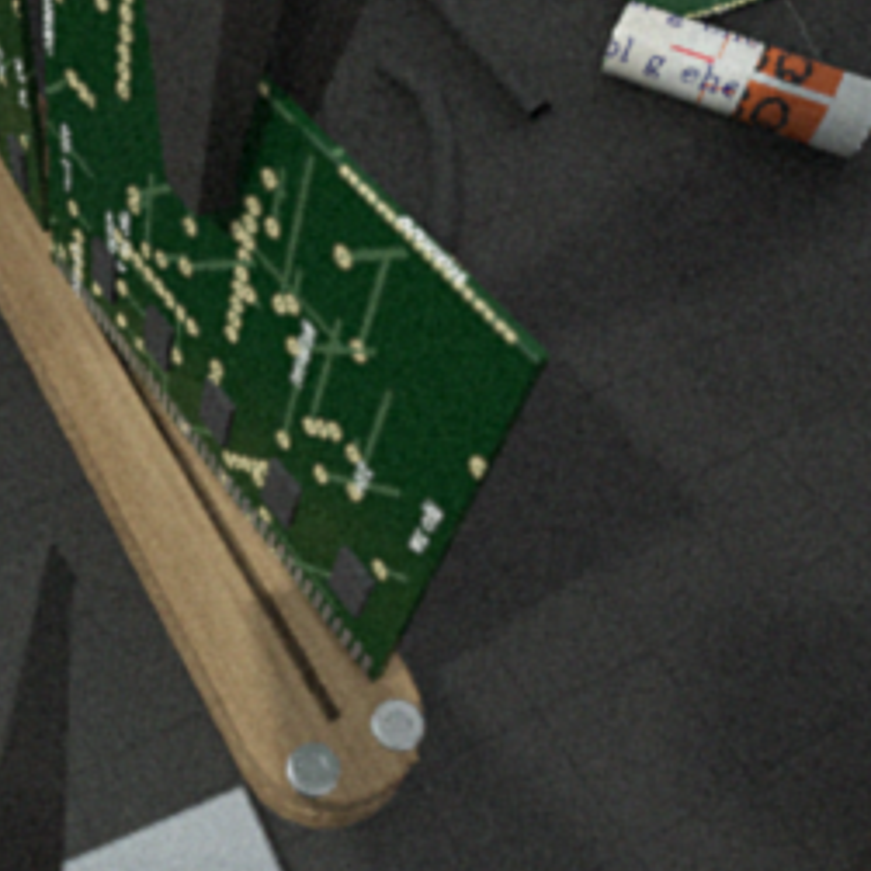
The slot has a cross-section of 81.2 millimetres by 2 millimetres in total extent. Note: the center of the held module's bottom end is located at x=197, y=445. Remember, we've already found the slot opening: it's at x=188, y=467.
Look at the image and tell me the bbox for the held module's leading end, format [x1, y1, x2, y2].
[56, 265, 373, 672]

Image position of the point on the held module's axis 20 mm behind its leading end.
x=210, y=356

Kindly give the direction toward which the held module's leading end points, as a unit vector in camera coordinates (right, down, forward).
[-0.10, 0.61, 0.79]

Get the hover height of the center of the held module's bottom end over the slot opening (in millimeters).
3.1

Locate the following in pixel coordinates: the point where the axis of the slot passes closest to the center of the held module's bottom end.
x=188, y=455

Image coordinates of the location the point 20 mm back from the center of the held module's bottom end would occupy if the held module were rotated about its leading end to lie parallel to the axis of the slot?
x=200, y=357

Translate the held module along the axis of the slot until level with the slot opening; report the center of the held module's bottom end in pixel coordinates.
x=197, y=458

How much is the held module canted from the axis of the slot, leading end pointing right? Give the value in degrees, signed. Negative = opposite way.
-4

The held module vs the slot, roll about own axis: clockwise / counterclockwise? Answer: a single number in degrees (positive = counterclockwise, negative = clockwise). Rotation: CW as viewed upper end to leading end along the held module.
+7

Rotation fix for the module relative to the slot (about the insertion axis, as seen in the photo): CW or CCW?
CW

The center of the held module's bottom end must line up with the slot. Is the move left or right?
left

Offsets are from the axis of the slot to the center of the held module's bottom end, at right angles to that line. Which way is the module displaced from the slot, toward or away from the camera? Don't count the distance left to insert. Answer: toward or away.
away

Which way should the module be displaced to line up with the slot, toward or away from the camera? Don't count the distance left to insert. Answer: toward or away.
toward

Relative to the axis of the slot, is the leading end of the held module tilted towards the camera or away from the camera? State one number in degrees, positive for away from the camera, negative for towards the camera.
0
